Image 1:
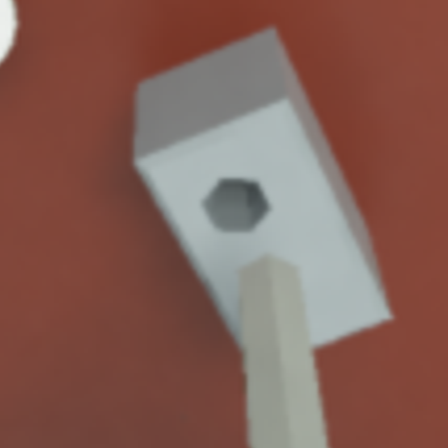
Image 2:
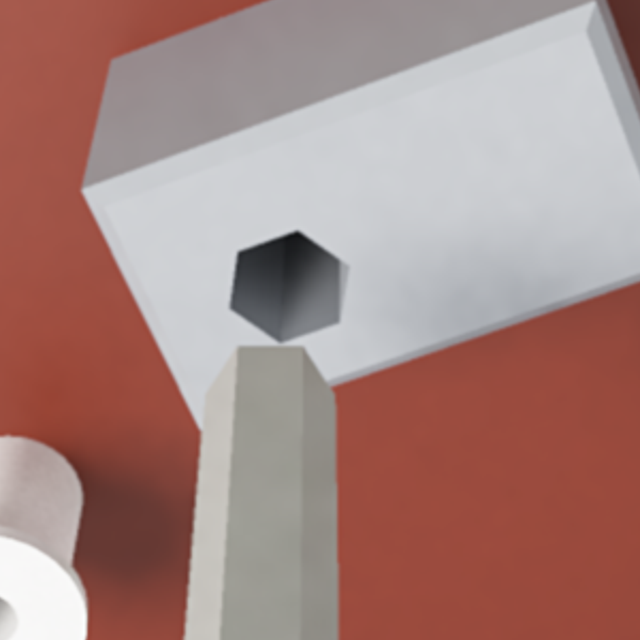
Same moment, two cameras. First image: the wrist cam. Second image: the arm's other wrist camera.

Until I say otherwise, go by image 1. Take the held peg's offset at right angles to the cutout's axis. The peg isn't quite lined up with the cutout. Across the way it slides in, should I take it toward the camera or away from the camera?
away
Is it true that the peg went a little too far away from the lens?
No
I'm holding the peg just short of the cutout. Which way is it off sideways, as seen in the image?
Right.
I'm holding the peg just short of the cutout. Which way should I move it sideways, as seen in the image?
Left.
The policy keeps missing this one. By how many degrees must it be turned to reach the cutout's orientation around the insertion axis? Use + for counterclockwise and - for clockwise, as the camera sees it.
22.6°
